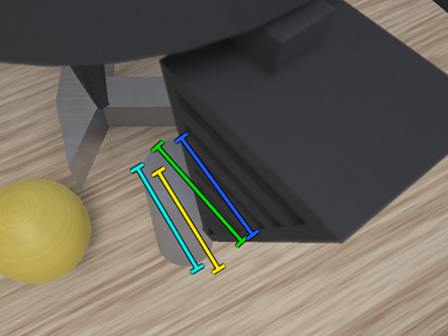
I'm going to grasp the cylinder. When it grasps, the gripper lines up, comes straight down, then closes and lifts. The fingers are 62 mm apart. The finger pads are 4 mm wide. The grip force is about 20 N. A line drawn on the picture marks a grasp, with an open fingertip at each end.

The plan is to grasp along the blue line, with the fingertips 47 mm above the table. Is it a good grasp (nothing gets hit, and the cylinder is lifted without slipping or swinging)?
No
